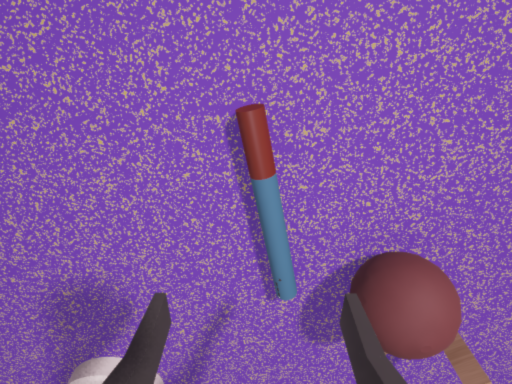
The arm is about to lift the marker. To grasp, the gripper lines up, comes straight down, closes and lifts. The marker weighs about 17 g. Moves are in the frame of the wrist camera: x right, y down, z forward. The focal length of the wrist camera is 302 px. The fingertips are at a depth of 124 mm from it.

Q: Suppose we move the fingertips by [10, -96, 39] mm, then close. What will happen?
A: It's held firmly, and lifts cleanly.
